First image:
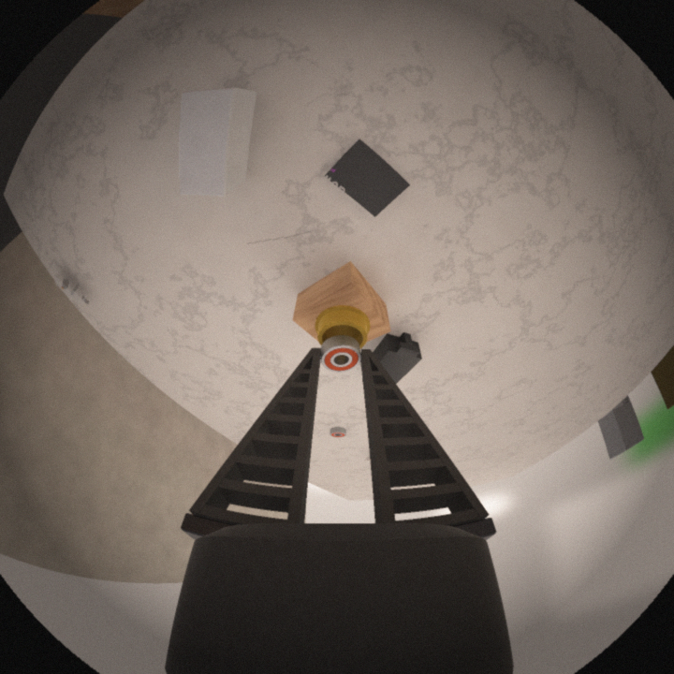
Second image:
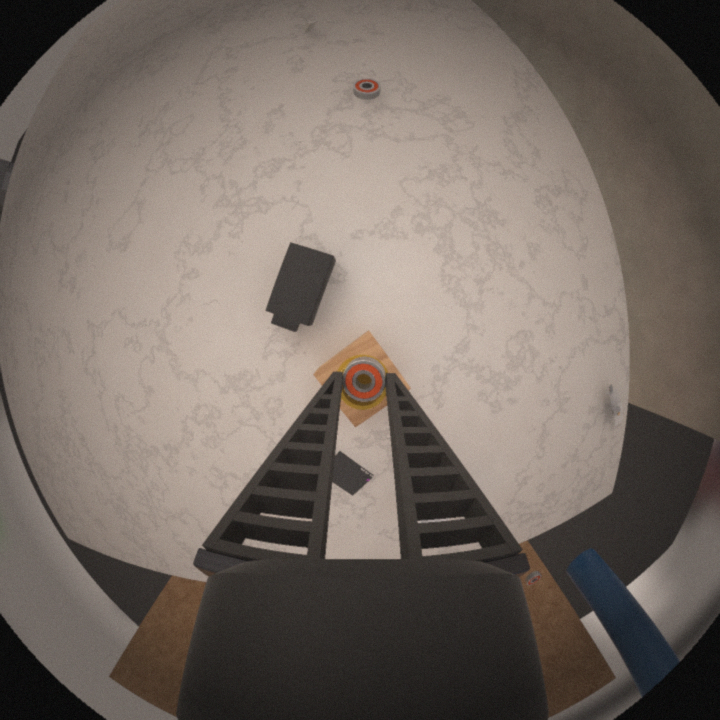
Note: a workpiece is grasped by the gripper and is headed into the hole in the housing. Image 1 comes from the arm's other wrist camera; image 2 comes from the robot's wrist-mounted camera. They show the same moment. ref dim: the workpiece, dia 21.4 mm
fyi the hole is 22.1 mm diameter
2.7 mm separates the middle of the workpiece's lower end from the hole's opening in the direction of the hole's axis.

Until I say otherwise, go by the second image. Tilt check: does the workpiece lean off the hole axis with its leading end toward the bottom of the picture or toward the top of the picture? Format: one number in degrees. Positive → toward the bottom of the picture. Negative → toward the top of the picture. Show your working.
Leading end at (364,376)
10 mm back along its center line: (363,383)
If it were straight, that would be at (365,381)
The difference has a component of 1.9 px toward the bottom of the picture
At about 2.03 px/mm, that's 1.9 / 2.03 = 0.9 mm
Its tail end leans asin(0.9 / 10) = 5° that way, so its leading end points toward the top of the picture
Final answer: -5

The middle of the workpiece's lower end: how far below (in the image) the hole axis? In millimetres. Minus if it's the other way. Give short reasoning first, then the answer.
Leading end at (364,376), hole at (362,386)
Gap along the axis ≈ 2.7 mm
Pushed straight in, it lands at (364,375)
Its miss has a component of 10.3 px toward the top of the picture
Scale that way ≈ 1.85 px/mm
Offset = 10.3 / 1.85 = 5.6 mm
Final answer: -5.6
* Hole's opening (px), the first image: (342,339)
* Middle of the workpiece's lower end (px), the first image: (340,349)
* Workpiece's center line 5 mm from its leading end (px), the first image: (341,356)
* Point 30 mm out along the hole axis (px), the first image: (342,388)
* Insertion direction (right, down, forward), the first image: [0.02, -0.75, 0.66]
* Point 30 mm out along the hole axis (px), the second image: (363,403)
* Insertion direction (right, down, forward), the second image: [0.00, -0.15, 0.99]
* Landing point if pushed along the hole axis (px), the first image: (340,345)
